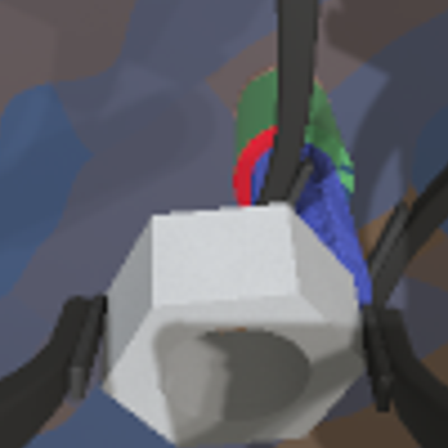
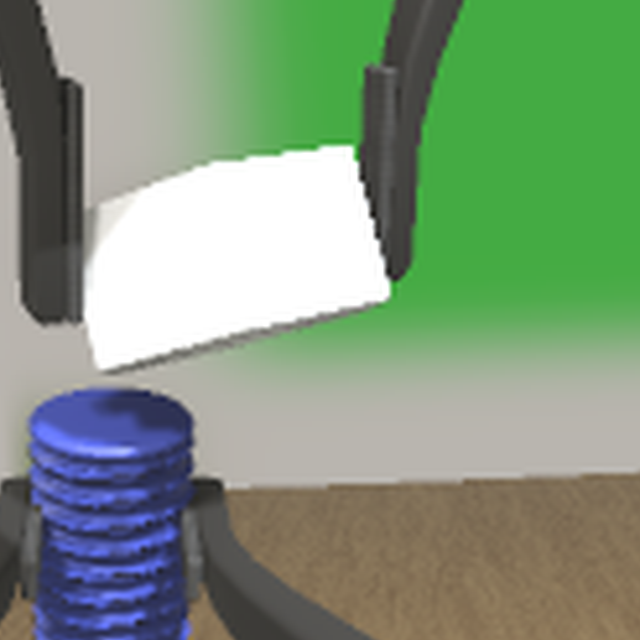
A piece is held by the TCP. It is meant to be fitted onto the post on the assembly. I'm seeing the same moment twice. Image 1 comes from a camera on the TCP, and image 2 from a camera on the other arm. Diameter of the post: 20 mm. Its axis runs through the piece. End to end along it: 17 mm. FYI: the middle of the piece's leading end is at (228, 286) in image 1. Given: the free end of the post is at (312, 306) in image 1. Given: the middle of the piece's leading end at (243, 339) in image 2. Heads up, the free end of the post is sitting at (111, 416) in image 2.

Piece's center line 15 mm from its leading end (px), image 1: (233, 366)
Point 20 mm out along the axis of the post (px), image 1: (319, 358)
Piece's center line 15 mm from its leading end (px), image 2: (209, 211)
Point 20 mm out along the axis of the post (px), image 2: (111, 248)
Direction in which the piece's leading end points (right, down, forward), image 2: [0.25, 0.97, -0.02]
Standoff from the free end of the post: 0.010 m
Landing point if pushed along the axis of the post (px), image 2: (240, 419)
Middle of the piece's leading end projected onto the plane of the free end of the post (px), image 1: (229, 264)
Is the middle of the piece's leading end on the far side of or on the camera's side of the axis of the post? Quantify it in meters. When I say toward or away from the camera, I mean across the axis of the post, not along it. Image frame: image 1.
Camera's side, 0.008 m
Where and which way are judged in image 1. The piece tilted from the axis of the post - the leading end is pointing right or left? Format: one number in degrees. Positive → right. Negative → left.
-2
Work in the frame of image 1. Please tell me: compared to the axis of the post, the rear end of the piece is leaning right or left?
Right
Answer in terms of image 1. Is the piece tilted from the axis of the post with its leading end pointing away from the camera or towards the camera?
Towards
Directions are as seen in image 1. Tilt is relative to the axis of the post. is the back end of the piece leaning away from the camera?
yes
